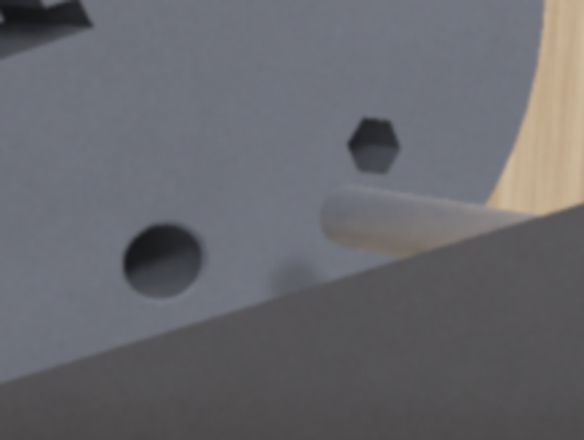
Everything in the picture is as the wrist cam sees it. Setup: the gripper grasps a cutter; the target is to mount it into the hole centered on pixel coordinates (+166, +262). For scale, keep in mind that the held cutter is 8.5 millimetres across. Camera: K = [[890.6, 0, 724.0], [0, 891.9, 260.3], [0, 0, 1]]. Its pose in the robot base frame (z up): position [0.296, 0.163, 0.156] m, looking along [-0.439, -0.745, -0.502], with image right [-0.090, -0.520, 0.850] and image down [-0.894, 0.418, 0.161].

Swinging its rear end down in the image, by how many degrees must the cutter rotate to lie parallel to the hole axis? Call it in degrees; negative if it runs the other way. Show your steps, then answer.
Leading end at (343, 214)
20 mm back along its center line: (446, 233)
If it were straight, that would be at (442, 236)
The difference has a component of 3.2 px up in the image
At about 7.85 px/mm, that's 3.2 / 7.85 = 0.4 mm
Its rear end leans asin(0.4 / 20) = 1° that way, so its leading end points down in the image
Answer: 1
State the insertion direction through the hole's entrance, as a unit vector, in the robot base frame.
[0.00, 0.00, -1.00]
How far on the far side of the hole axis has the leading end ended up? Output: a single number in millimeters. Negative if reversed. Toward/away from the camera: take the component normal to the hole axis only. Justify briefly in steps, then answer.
Leading end at (343, 214), hole at (166, 262)
Gap along the axis ≈ 21.0 mm
Pushed straight in, it lands at (254, 196)
Its miss has a component of 63.8 px away from the camera
Scale that way ≈ 6.82 px/mm
Offset = 63.8 / 6.82 = 9.4 mm
Answer: 9.4
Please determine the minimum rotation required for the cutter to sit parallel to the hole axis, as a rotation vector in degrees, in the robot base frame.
[-2, 0, 0]
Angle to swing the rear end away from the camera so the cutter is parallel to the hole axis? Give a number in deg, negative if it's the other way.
-1
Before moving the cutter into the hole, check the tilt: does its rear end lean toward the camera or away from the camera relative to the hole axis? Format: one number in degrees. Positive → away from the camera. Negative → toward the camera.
1
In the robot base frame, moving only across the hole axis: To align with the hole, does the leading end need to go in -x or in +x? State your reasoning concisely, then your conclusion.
Move down in the image ≈ 12.4 mm, along [-0.79, 0.61, 0.00]
Move away from the camera ≈ -9.3 mm, along [-0.61, -0.79, 0.00]
x: 12.4 × -0.79 + -9.3 × -0.61 = -4.1 mm
Answer: -x
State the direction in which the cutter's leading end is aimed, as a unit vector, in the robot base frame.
[0.00, 0.03, -1.00]
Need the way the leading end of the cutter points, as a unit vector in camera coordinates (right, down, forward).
[-0.86, -0.15, 0.48]
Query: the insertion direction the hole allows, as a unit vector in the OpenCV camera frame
[-0.85, -0.16, 0.50]
